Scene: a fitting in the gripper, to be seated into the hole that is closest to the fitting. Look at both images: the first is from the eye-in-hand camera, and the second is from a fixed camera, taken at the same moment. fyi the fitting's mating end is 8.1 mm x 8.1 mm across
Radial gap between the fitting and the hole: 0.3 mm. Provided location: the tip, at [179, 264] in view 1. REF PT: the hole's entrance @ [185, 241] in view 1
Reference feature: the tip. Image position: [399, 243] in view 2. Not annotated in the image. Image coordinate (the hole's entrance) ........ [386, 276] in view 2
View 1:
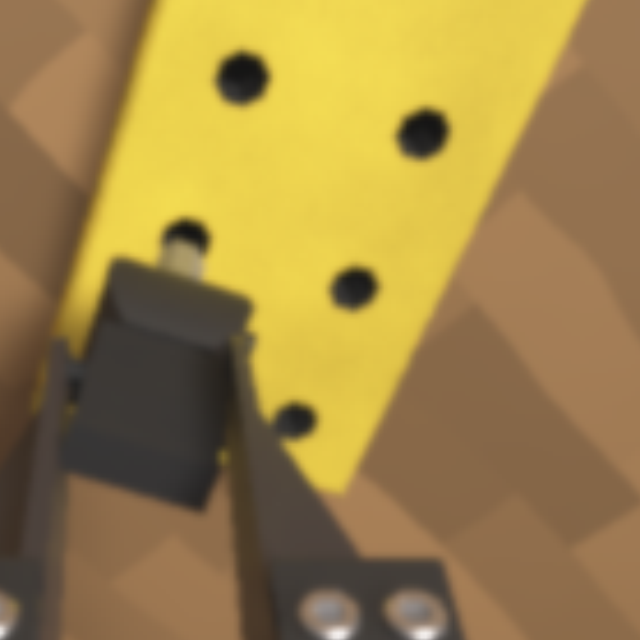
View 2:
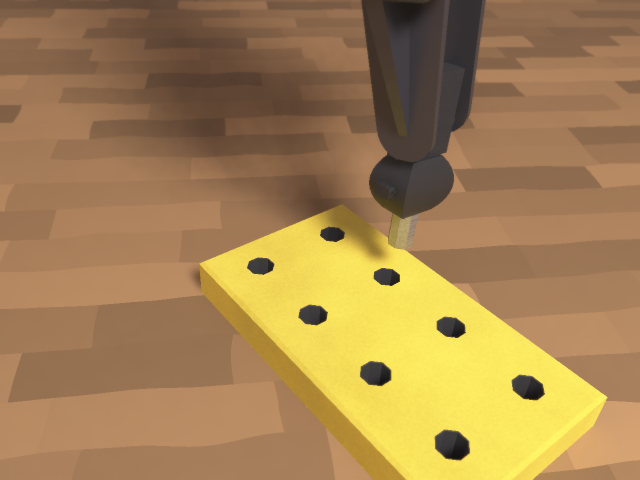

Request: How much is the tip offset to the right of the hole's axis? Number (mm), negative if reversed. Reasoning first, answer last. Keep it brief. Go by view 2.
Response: Tip at [399, 243], hole at [386, 276]
Gap along the axis ≈ 14.9 mm
Pushed straight in, it lands at [394, 276]
Its miss has a component of 7.6 px right
Scale that way ≈ 2.86 px/mm
Offset = 7.6 / 2.86 = 2.7 mm
Answer: +2.7
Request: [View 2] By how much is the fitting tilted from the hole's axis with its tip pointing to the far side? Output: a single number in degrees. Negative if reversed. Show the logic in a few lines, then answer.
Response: If it were straight, the fitting would be seen about 53° from end-on
It's seen about 60° from end-on
Its tail end leans 60 - 53 = 7° to the far side, so its tip points to the near side
Answer: -7
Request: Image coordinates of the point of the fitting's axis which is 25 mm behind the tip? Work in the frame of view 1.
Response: [165, 335]
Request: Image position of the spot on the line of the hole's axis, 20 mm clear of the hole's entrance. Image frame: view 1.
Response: [190, 289]
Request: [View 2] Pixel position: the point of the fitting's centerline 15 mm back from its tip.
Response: [407, 204]
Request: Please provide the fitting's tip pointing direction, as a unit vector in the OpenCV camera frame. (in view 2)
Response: [-0.10, 0.85, 0.51]
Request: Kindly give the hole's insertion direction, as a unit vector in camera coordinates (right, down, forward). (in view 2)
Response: [-0.04, 0.79, 0.61]
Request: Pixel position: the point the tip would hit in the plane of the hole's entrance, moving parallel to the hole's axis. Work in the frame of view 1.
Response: [176, 230]
